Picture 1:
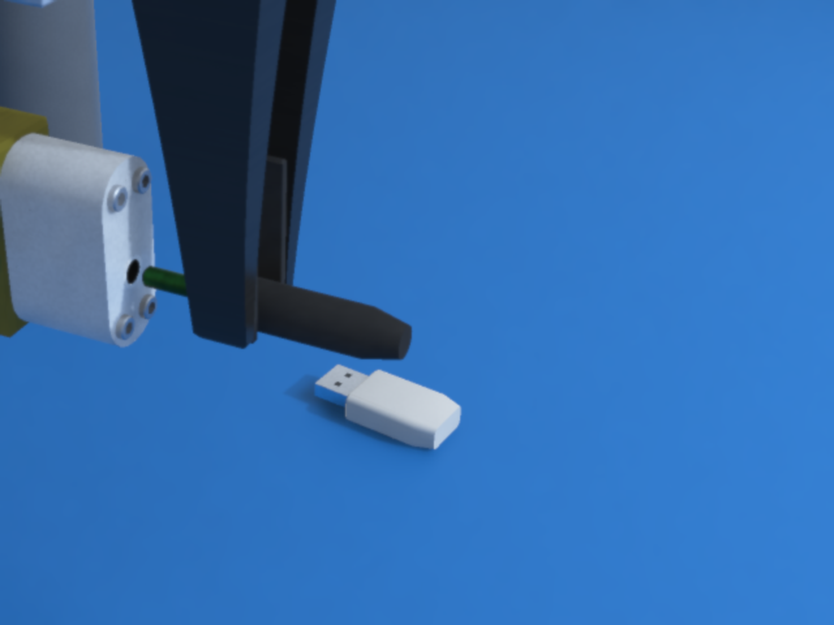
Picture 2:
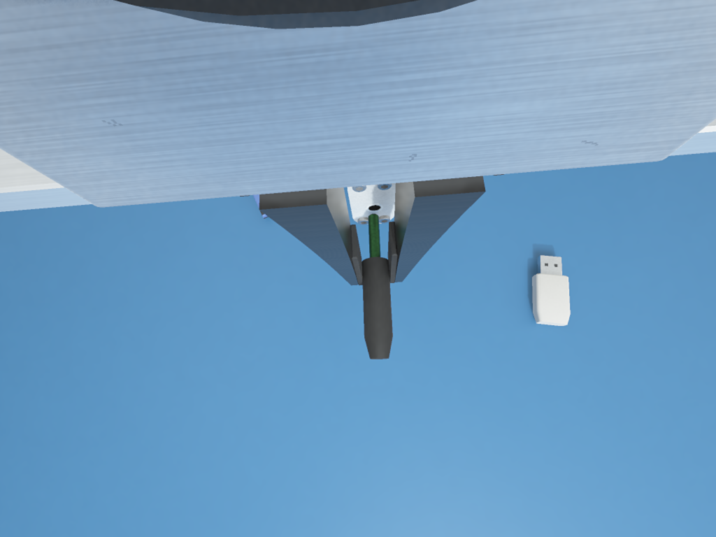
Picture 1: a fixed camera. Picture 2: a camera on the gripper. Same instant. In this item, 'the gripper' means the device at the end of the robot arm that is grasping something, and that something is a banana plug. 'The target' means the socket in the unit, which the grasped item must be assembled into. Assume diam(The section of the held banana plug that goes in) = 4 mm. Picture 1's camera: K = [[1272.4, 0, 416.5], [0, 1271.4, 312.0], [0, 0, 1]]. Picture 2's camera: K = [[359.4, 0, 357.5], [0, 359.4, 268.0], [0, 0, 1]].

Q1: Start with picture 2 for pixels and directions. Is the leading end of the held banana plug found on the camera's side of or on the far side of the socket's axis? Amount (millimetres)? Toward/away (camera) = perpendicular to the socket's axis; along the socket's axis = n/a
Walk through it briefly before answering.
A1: Picture 2: tip at (373,215), socket at (374,207)
Picture 1: tip at (145,275), socket at (132,271)
Let g be the gap along the axis, d the offset away from picture 2's camera, and s the offset to the right in picture 2
s ≈ -0.6 mm
In picture 2 it looks 2.7 mm out along the axis: 0.89 g + 0.45 d = 2.7
In picture 1 it looks 0.1 mm across the axis (down is positive): 0.83 d - 0.56 s = 0.1
Solving: g = 3.2 mm, d = -0.3 mm
So: Camera's side, 0.3 mm
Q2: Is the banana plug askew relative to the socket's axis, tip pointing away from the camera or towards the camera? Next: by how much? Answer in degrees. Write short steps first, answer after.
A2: If it were straight, the banana plug would be seen about 64° from end-on
It's seen about 64° from end-on
Its rear end leans 64 - 64 = 0°
So: 0°
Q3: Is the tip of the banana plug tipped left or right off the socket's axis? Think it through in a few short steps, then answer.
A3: Tip at (373,215)
50 mm back along its center line: (379,354)
If it were straight, that would be at (383,354)
The difference has a component of 4.3 px left
At about 3.08 px/mm, that's 4.3 / 3.08 = 1.4 mm
Its rear end leans asin(1.4 / 50) = 2° that way, so its tip points right
So: Right
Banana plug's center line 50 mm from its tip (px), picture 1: (398,340)
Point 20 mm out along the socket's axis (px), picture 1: (230,296)
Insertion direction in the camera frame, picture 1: [-0.94, -0.23, 0.26]
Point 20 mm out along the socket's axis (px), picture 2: (378,258)
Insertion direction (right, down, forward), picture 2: [-0.05, -0.95, 0.30]
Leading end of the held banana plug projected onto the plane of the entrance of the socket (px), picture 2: (372,207)
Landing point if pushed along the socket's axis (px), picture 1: (130,271)
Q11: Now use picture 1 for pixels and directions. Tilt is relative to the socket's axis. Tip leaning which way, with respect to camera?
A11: Away from the camera.
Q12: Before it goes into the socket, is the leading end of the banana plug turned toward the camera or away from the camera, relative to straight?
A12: away
